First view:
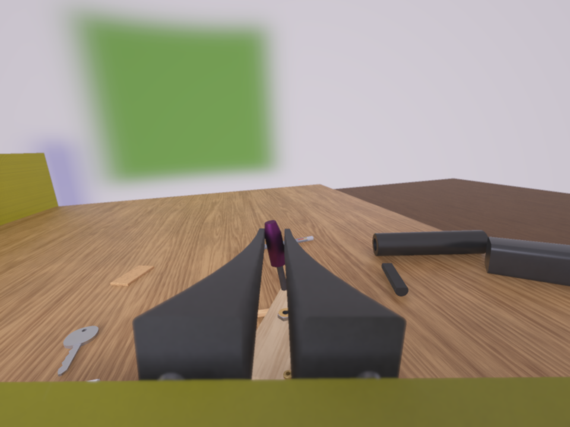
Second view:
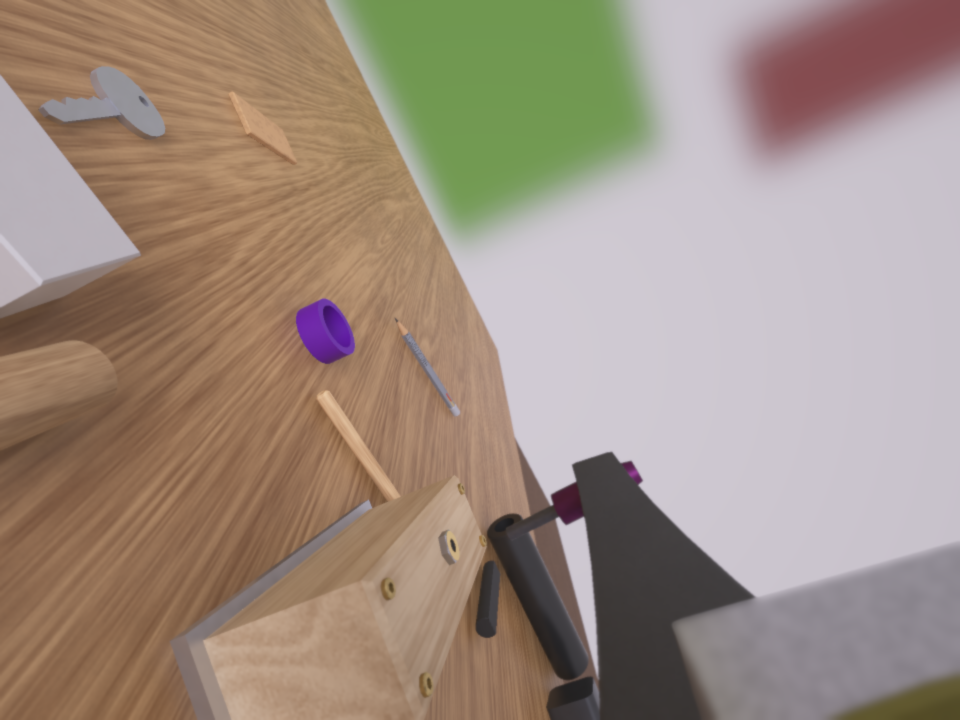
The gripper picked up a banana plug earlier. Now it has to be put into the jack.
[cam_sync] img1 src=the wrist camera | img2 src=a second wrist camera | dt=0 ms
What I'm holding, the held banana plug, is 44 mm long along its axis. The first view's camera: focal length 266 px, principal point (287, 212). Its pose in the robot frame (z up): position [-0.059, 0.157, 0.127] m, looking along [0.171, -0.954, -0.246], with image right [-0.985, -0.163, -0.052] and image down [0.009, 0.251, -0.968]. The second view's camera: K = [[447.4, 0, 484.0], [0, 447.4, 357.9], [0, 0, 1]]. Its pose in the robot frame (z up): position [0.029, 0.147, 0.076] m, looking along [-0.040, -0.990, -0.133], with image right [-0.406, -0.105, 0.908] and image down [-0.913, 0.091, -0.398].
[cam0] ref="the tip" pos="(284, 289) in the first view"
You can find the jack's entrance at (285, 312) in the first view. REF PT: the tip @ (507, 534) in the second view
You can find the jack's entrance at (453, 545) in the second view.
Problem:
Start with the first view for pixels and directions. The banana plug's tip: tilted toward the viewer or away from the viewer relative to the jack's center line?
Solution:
away
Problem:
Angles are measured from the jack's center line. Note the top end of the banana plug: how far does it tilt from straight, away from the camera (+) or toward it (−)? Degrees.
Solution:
-2°
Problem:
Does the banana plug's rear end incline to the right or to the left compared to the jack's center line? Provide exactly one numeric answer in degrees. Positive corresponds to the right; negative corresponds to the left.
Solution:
-8
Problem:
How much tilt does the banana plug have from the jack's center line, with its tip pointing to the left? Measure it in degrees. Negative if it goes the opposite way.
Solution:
-8
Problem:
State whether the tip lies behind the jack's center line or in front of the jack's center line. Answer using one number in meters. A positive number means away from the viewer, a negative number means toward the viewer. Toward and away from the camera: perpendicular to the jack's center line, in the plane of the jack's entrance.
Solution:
-0.0044
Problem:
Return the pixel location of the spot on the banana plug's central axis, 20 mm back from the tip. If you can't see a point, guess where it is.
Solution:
(278, 260)
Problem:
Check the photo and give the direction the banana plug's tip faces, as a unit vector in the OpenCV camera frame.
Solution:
[0.18, 0.94, 0.28]
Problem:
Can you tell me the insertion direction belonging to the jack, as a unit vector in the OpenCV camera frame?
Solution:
[0.05, 0.97, 0.25]
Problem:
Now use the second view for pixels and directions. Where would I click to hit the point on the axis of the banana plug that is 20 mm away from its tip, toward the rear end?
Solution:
(564, 506)
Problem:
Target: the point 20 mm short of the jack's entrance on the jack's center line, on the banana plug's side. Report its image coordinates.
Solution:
(509, 523)
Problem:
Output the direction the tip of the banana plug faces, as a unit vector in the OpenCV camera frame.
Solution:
[-0.84, 0.50, 0.20]
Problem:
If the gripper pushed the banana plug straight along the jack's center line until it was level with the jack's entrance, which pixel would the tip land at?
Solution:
(452, 555)
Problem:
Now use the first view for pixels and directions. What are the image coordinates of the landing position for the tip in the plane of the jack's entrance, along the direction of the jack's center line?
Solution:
(286, 316)
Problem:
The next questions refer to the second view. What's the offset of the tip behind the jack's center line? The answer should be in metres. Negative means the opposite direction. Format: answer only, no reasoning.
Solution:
-0.0035
